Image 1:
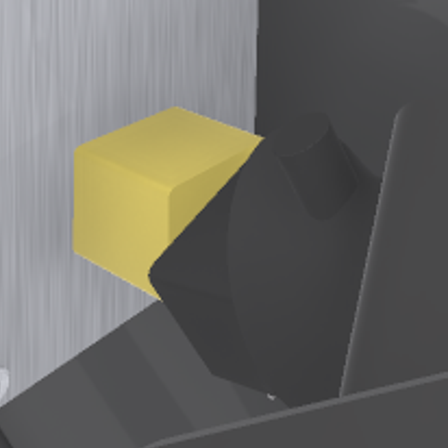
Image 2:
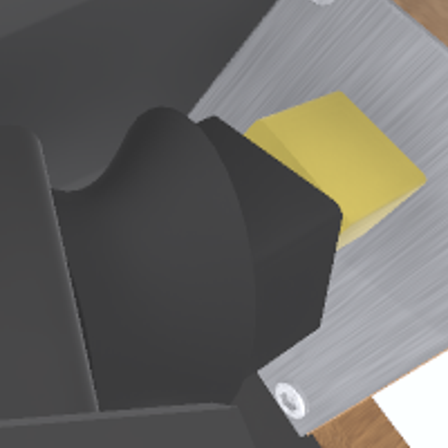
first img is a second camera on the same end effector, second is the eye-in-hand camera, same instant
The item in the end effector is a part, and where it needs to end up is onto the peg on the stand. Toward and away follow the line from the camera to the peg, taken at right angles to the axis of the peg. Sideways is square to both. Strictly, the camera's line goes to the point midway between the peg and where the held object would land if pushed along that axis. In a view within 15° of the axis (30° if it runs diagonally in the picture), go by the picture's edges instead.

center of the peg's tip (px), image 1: (222, 216)
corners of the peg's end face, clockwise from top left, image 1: (168, 190), (269, 136), (266, 238), (167, 309)
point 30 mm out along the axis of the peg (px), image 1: (370, 283)
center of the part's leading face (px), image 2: (262, 216)
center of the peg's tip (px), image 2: (269, 200)
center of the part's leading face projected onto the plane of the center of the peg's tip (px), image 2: (289, 203)
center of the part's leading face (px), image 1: (240, 253)
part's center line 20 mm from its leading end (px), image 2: (160, 272)

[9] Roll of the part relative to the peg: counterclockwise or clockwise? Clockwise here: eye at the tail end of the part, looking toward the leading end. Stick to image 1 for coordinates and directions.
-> counterclockwise

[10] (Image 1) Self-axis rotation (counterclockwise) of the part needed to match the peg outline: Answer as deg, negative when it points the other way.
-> -22.2
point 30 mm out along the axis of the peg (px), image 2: (135, 265)

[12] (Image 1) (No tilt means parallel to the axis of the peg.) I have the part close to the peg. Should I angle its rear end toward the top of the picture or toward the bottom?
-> Bottom

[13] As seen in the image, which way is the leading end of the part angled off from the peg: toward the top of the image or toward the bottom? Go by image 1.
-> bottom

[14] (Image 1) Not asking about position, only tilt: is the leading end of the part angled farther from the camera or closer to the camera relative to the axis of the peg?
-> farther

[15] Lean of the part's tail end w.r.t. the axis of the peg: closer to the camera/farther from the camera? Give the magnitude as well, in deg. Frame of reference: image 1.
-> 7.0 degrees closer
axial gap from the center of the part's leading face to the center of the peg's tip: 7 mm
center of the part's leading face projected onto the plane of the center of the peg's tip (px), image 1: (210, 239)
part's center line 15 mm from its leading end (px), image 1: (314, 271)

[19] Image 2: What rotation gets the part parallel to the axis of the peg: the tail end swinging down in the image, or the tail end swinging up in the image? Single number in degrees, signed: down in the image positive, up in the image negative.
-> -1.9

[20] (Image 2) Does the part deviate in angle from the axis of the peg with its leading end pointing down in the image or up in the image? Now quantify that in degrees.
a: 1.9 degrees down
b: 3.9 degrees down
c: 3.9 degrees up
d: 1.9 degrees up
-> d
